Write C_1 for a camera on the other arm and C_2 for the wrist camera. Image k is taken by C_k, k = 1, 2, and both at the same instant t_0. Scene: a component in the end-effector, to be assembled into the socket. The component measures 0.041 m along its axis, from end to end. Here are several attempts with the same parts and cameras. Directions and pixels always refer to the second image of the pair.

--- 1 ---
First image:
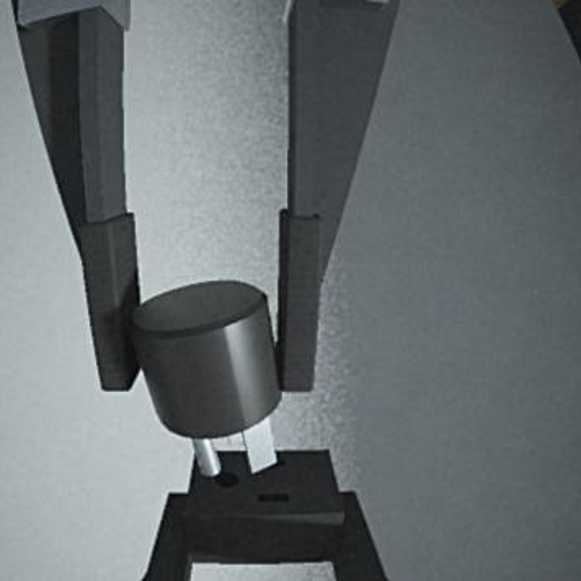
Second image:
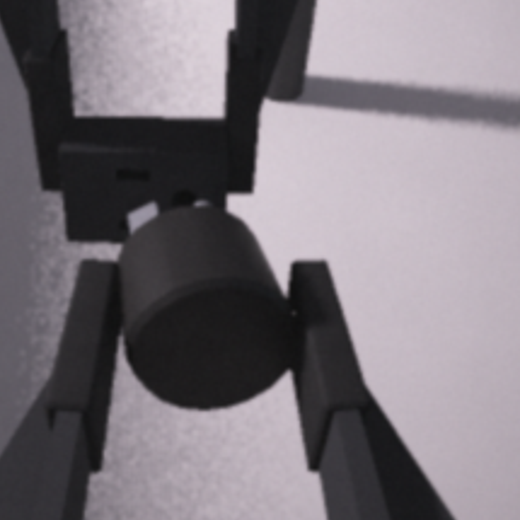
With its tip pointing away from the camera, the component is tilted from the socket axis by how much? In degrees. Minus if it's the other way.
1.0
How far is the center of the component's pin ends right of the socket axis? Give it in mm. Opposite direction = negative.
5
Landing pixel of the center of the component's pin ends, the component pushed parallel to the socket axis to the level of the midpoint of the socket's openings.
[177, 212]
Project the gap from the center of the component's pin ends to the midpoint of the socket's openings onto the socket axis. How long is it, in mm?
3 mm

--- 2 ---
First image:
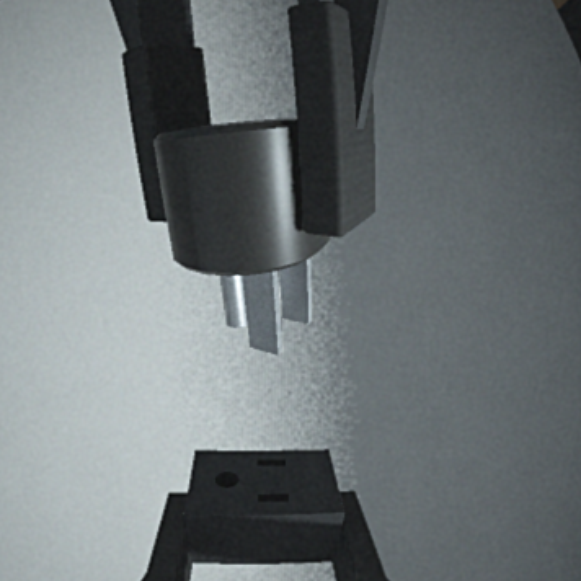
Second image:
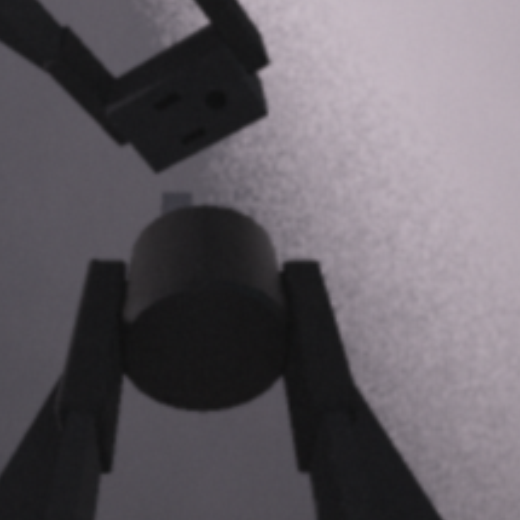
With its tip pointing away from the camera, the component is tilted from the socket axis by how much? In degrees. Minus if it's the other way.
9.4
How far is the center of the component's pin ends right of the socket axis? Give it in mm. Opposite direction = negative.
1
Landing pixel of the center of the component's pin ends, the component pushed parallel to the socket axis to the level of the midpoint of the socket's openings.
[199, 125]
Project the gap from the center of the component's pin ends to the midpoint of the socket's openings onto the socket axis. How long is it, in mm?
37 mm
